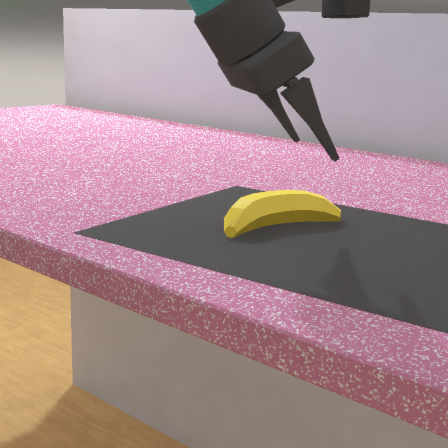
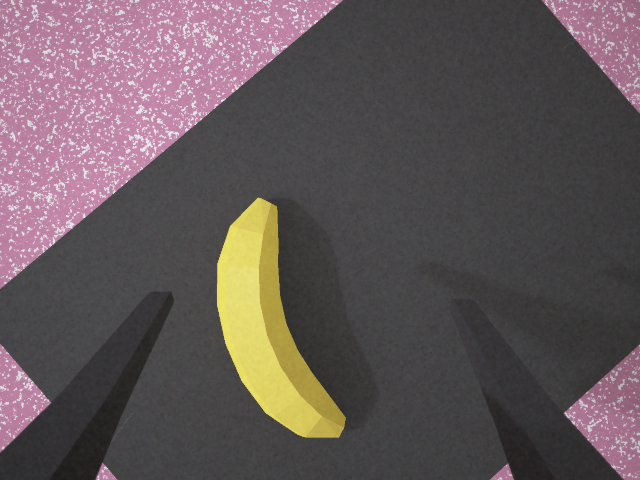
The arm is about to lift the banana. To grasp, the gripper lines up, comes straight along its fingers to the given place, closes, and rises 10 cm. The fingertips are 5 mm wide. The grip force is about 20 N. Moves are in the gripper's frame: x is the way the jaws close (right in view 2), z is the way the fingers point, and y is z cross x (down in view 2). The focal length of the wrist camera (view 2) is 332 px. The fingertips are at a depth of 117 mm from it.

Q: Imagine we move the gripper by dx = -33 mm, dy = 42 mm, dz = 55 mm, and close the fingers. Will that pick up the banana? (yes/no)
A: yes

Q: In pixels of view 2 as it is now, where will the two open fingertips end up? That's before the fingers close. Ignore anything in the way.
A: (165, 281) and (342, 285)

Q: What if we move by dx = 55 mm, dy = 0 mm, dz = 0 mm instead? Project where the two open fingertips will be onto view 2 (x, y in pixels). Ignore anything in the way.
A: (328, 299) and (602, 306)

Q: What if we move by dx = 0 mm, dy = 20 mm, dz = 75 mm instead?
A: (228, 229) and (399, 234)

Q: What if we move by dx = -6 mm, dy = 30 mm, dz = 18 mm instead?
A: (188, 316) and (407, 321)

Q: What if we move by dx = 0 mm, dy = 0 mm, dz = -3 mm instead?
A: (169, 303) and (453, 309)
